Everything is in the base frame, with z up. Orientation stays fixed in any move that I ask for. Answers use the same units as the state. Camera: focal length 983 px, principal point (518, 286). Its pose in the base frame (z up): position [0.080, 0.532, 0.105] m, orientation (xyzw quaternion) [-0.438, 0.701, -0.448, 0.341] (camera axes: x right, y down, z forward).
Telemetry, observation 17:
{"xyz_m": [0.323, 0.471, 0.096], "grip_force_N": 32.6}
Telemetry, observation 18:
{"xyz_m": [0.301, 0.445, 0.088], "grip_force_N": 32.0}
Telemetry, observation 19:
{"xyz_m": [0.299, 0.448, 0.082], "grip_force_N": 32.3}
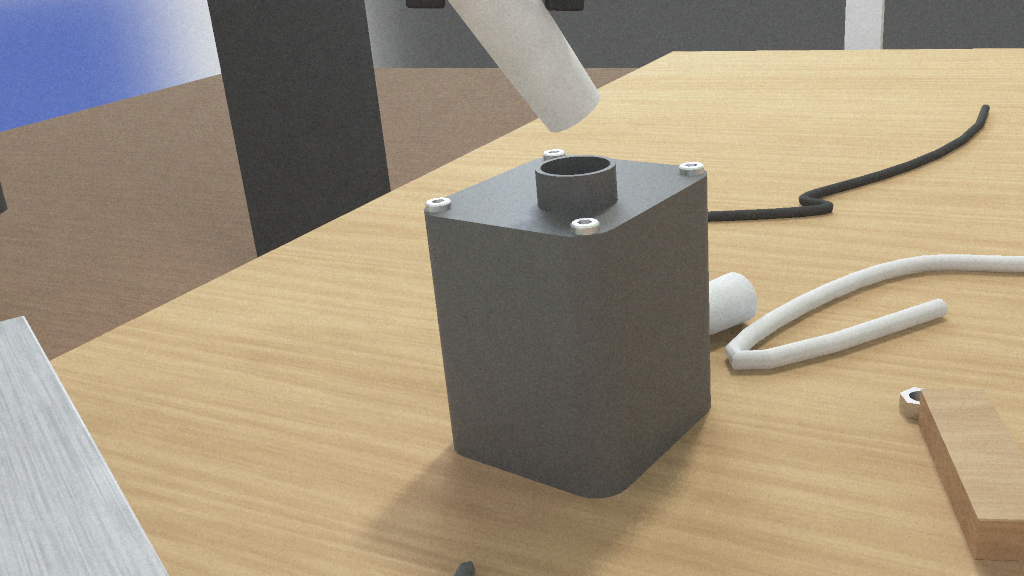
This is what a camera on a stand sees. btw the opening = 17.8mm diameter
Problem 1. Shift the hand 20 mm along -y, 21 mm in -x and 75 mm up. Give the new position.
[0.278, 0.428, 0.157]

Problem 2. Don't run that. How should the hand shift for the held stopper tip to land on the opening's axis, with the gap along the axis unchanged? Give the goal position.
[0.301, 0.448, 0.082]
